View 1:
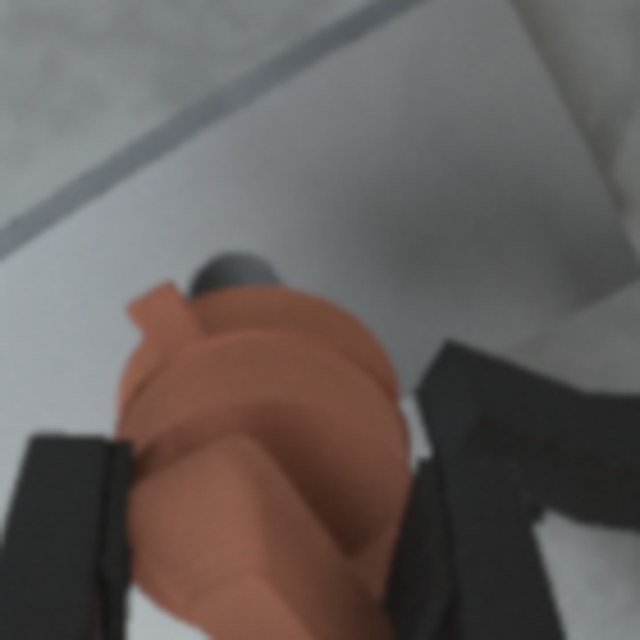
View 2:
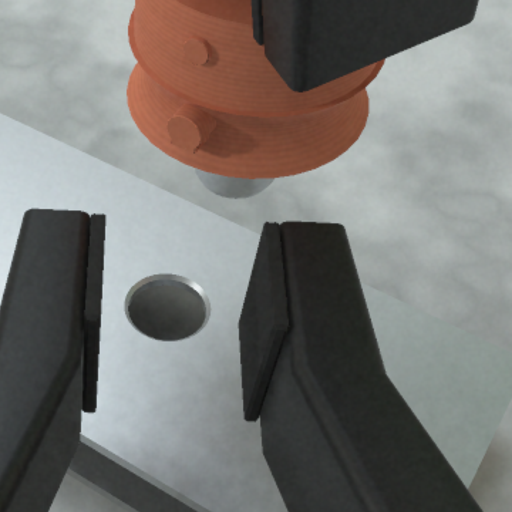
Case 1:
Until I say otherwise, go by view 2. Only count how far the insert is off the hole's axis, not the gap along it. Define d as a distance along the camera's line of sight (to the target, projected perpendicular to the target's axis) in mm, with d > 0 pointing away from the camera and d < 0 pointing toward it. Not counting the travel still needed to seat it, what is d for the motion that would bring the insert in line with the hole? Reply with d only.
-2.8
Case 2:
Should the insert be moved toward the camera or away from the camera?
toward the camera
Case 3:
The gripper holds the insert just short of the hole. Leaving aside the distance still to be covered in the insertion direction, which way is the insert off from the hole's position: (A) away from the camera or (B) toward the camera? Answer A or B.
A
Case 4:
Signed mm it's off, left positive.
-7.2 mm
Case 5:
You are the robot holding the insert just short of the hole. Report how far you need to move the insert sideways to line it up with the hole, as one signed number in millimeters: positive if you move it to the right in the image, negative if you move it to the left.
-7.2 mm
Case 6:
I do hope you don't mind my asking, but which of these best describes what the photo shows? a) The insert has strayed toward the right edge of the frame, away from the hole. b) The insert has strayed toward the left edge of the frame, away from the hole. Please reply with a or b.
a
